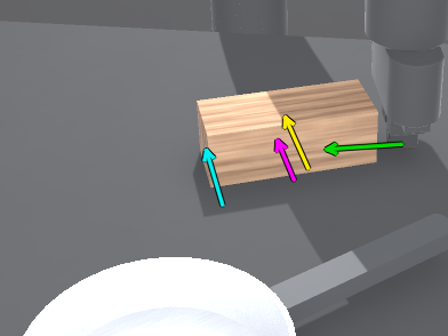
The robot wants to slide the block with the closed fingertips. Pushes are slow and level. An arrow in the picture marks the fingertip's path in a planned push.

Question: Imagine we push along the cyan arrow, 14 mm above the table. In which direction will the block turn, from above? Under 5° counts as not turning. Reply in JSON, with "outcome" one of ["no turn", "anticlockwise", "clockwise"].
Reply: {"outcome": "clockwise"}
